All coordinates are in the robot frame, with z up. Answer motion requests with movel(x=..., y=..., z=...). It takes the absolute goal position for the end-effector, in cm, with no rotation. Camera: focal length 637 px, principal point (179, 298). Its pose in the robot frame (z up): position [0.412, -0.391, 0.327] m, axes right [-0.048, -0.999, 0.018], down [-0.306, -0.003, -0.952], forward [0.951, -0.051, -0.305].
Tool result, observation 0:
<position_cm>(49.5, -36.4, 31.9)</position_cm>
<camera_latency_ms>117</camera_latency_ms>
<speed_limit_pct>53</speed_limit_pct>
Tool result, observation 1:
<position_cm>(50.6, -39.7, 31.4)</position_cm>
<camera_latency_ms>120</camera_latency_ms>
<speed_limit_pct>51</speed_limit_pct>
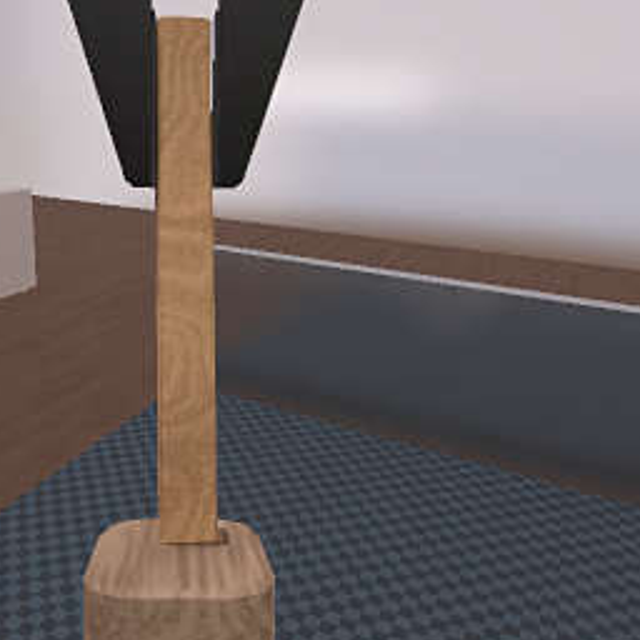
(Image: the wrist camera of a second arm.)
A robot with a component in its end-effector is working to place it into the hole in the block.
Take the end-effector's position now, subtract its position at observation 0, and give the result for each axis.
(1.1, -3.3, -0.5)
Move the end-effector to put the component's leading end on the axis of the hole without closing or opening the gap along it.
movel(x=51.0, y=-39.9, z=31.3)
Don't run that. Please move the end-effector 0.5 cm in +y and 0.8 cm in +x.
movel(x=51.4, y=-39.2, z=31.4)
